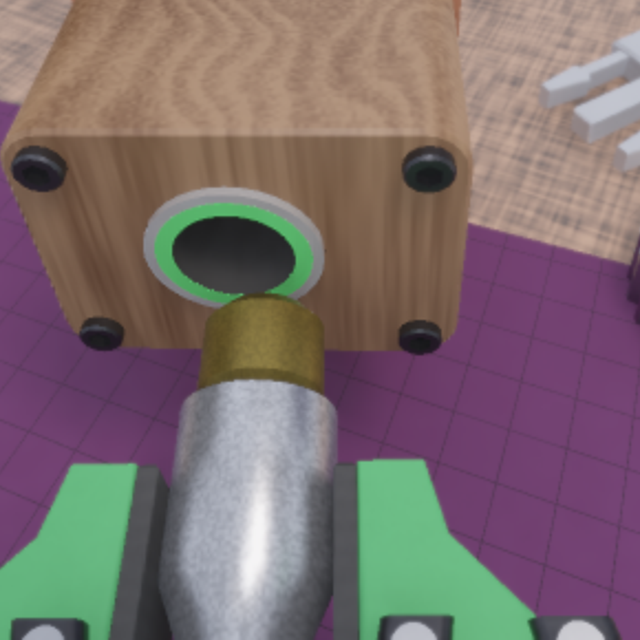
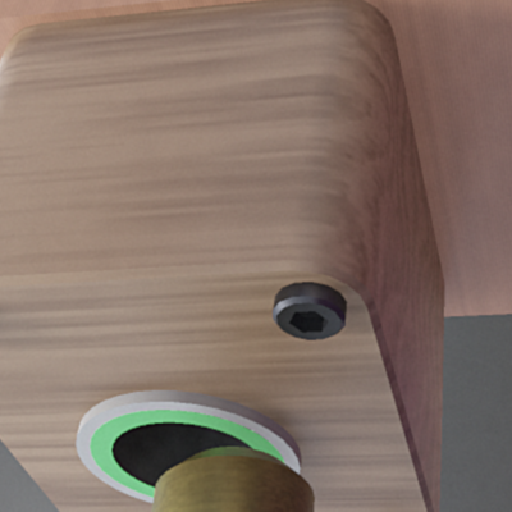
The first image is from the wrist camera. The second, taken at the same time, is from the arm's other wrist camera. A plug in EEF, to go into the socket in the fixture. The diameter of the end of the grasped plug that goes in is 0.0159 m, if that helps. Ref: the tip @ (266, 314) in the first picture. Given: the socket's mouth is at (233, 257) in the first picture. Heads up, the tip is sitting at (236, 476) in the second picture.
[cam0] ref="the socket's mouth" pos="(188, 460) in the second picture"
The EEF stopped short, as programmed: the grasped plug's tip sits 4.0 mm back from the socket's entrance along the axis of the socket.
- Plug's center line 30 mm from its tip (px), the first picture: (249, 558)
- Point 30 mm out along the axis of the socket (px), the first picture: (196, 481)
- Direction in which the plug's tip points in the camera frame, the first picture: [0.00, -0.72, 0.70]
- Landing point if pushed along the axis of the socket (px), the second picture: (242, 440)
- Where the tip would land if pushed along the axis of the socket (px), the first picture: (269, 290)
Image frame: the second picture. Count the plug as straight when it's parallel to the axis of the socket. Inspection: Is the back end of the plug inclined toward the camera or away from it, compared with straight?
The back end is inclined 3° toward the camera.
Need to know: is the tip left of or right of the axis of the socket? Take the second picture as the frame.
Right
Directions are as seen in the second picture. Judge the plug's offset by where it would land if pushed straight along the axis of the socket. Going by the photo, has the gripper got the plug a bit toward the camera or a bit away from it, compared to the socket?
A bit toward the camera, 6.3 mm.
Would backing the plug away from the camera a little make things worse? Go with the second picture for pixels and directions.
No
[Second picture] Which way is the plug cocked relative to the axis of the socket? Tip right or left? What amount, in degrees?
Left, 4°
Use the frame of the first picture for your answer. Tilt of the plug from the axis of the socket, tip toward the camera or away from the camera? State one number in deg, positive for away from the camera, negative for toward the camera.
-5
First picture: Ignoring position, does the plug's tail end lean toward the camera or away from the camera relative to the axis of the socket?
Away
